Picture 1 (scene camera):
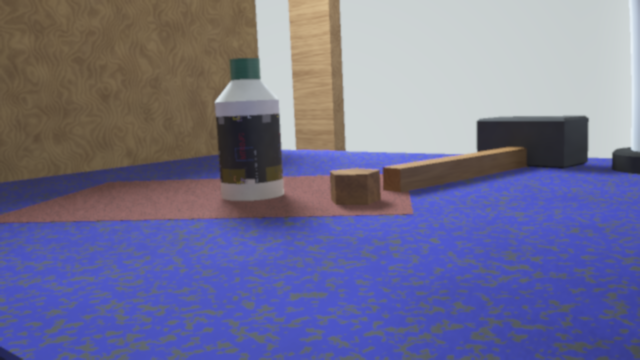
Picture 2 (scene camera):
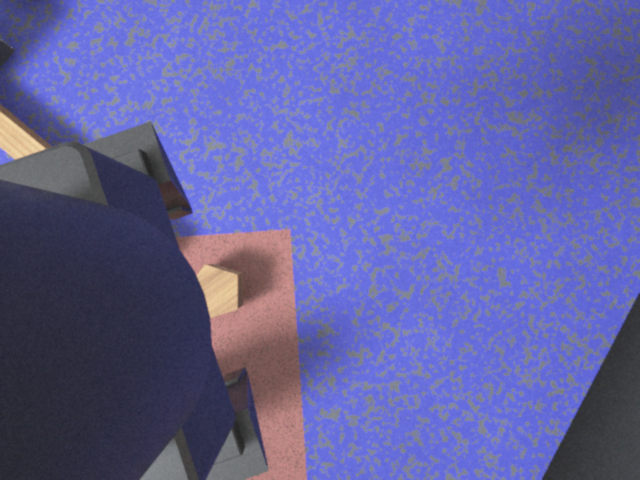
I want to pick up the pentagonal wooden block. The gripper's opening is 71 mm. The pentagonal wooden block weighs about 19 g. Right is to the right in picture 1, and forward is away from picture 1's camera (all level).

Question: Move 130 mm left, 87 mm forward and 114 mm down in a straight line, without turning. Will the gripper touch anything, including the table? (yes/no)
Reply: yes
